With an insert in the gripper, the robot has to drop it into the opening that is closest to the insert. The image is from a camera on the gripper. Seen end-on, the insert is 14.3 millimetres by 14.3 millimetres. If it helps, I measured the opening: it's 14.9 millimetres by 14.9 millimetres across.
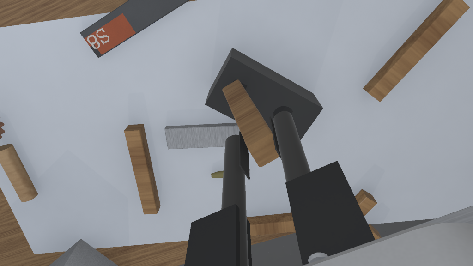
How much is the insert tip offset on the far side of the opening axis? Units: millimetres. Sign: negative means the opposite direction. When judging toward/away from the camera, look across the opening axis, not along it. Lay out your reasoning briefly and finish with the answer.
Tip at [234, 91], opening at [238, 91]
Gap along the axis ≈ 4.9 mm
Pushed straight in, it lands at [234, 89]
Its miss has a component of 1.9 px towards the camera
Scale that way ≈ 1.27 px/mm
Offset = 1.9 / 1.27 = 1.5 mm
Answer: -1.5

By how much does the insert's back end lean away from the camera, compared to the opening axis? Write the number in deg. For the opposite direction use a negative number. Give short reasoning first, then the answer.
Tip at [234, 91]
50 mm back along its center line: [248, 118]
If it were straight, that would be at [233, 116]
The difference has a component of 1.3 px away from the camera
At about 1.54 px/mm, that's 1.3 / 1.54 = 0.8 mm
Its back end leans asin(0.8 / 50) = 1° that way, so its tip points towards the camera
Answer: 1

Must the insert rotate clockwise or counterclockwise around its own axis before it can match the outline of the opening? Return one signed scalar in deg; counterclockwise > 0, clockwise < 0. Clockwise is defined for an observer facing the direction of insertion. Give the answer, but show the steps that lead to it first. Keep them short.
Across its tip, its midline runs from [226, 96] to [243, 86]
Matched to the opening, that would run from [230, 100] to [239, 83]
So it's rolled about 32° clockwise
Answer: 32

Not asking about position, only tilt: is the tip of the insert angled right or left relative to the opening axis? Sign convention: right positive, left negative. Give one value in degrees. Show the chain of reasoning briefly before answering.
Tip at [234, 91]
50 mm back along its center line: [248, 118]
If it were straight, that would be at [233, 116]
The difference has a component of 15.6 px right
At about 1.65 px/mm, that's 15.6 / 1.65 = 9.5 mm
Its back end leans asin(9.5 / 50) = 11° that way, so its tip points left
Answer: -11

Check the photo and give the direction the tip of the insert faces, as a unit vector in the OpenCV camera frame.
[-0.17, -0.43, 0.89]
